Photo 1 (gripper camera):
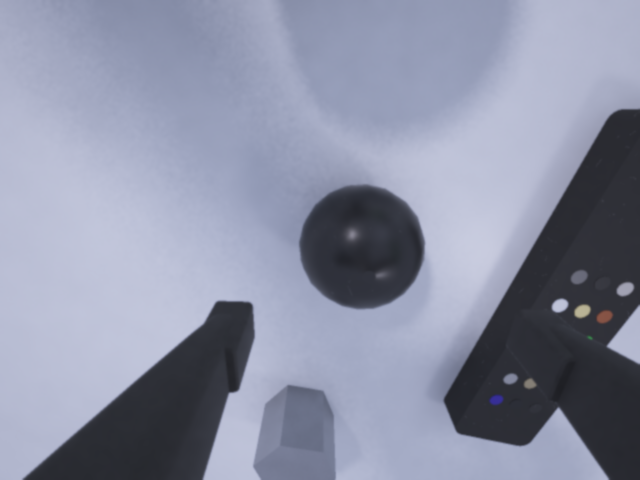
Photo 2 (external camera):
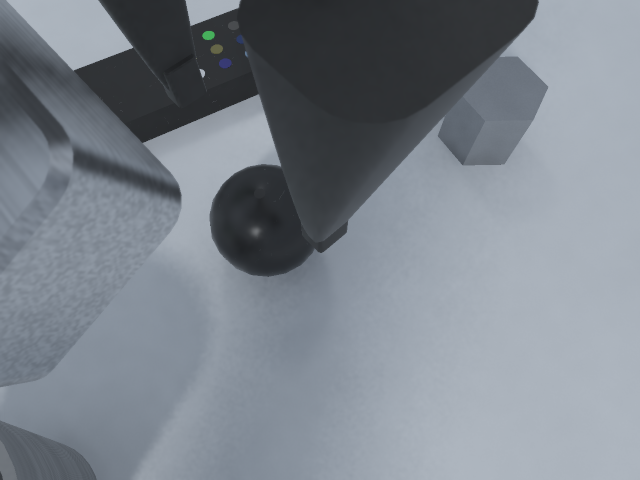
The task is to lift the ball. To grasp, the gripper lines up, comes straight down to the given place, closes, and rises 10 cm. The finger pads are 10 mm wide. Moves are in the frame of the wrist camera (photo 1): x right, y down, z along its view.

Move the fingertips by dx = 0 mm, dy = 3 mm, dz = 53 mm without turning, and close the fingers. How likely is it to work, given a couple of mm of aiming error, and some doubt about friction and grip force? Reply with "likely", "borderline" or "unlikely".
unlikely
